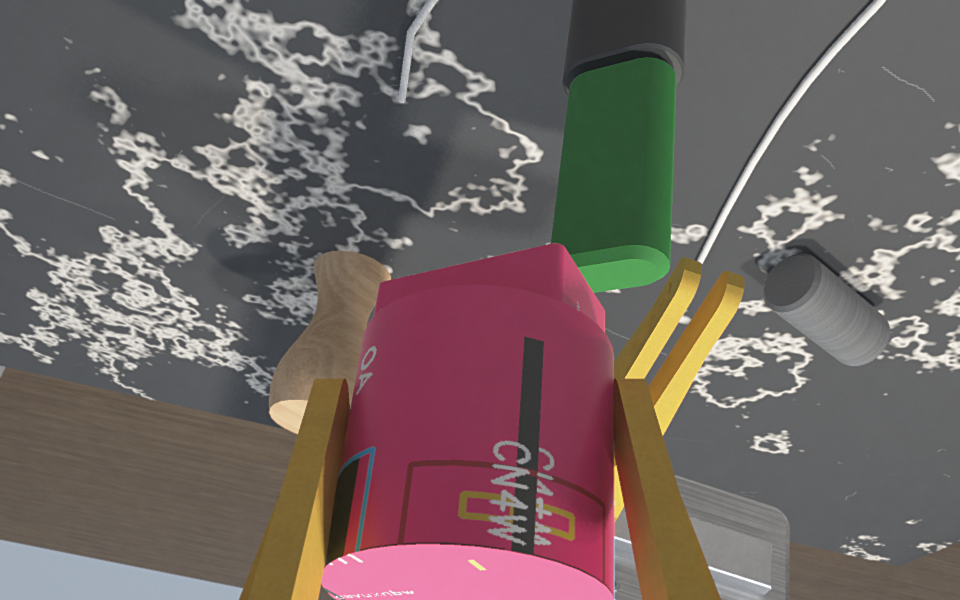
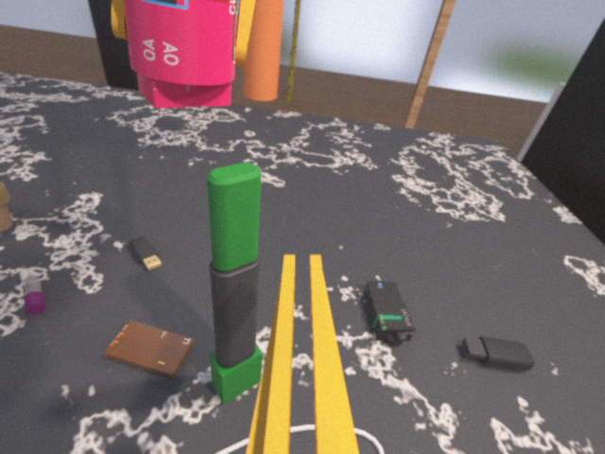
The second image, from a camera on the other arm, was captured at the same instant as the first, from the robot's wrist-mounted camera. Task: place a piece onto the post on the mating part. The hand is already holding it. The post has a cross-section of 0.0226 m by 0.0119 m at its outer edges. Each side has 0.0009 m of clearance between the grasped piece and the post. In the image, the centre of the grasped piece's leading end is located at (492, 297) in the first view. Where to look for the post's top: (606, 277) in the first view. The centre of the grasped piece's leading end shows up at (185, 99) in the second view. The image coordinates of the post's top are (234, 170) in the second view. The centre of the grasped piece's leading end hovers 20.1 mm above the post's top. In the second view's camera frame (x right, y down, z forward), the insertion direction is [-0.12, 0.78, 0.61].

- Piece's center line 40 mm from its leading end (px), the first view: (469, 556)
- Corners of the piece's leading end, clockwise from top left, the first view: (375, 281), (561, 239), (607, 313), (435, 345)
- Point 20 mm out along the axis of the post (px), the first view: (599, 374)
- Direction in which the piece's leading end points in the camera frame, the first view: [0.08, -0.82, 0.56]
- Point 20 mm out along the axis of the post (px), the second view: (234, 121)
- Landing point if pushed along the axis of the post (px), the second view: (190, 146)
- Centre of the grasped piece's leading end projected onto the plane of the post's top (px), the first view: (508, 194)
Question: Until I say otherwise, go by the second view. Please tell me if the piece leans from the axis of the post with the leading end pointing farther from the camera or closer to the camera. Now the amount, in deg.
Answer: Closer, 2 degrees
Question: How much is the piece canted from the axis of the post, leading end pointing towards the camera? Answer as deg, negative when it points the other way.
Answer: 2
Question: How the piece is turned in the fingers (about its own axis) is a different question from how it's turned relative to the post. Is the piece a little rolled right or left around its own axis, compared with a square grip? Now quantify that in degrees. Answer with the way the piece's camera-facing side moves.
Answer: Right, 26 degrees
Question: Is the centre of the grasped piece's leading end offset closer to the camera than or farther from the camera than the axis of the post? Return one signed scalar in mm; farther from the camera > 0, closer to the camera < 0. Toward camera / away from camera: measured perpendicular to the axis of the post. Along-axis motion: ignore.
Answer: 21
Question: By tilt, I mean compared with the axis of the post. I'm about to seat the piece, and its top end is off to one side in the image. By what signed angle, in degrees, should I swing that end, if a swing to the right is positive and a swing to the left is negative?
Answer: -3°
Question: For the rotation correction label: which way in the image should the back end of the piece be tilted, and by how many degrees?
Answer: Left, 3°
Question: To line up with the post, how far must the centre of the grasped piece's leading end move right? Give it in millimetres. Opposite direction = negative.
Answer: 17
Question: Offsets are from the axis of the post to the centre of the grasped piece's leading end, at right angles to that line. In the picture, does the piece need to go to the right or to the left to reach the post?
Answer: It needs to go to the right.
